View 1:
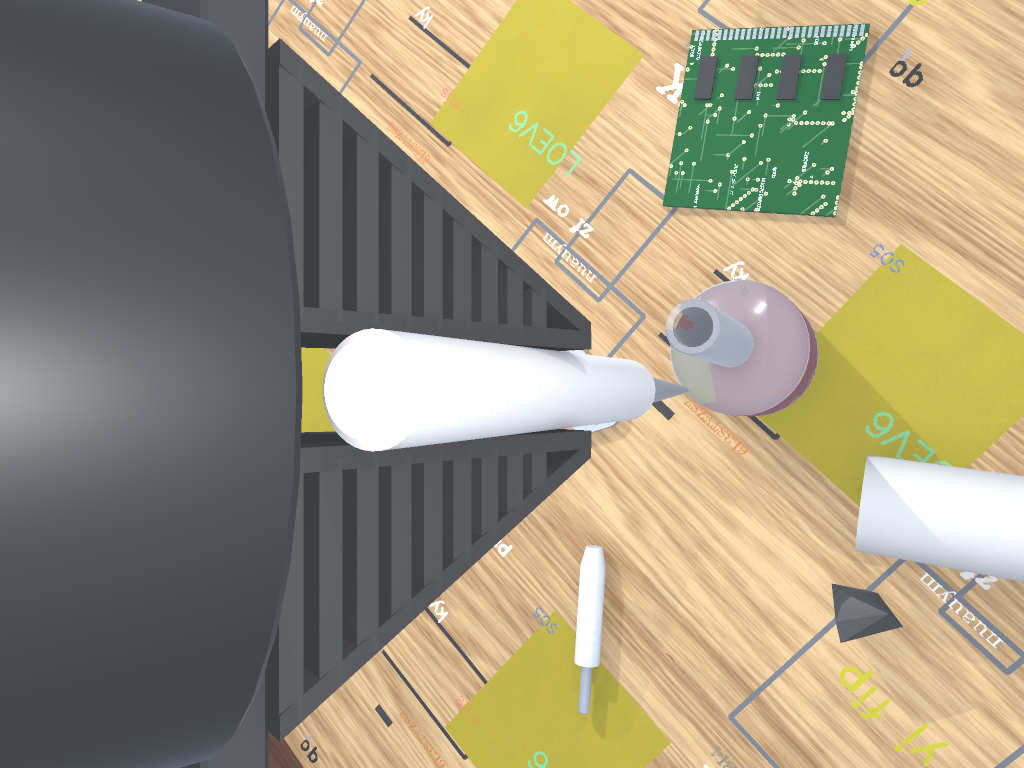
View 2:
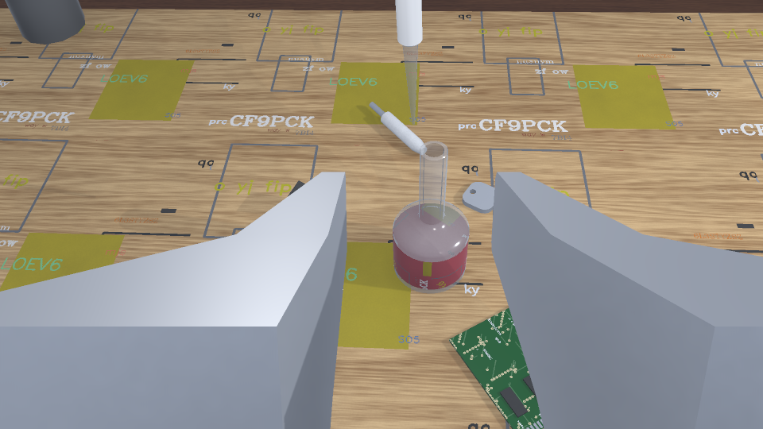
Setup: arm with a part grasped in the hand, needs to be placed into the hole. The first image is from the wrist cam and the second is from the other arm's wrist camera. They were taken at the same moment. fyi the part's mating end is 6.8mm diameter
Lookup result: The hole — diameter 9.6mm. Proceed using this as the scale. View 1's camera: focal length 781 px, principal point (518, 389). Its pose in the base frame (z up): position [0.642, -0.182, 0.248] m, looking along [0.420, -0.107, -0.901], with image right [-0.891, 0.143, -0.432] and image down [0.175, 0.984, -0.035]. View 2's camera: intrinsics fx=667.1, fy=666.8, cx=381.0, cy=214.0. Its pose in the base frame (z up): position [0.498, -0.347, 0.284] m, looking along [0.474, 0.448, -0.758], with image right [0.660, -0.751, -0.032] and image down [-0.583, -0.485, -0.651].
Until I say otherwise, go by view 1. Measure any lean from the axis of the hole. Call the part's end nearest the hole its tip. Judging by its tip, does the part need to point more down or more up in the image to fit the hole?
down
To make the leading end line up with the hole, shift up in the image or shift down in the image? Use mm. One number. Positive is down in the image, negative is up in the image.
-15.1
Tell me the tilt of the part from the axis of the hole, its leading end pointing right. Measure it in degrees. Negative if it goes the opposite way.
-1
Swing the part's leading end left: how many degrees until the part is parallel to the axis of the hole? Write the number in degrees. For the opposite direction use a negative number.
-1
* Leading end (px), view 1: (685, 389)
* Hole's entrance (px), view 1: (692, 326)
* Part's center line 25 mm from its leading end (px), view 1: (657, 389)
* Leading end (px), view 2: (413, 123)
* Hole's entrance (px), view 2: (434, 149)
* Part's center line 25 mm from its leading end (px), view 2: (411, 81)
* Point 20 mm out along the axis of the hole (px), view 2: (435, 117)
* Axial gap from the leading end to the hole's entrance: 6.1 mm
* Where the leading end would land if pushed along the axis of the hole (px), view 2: (413, 133)
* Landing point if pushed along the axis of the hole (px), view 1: (691, 390)
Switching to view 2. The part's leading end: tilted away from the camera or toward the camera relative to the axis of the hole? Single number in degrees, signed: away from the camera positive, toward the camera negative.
-1
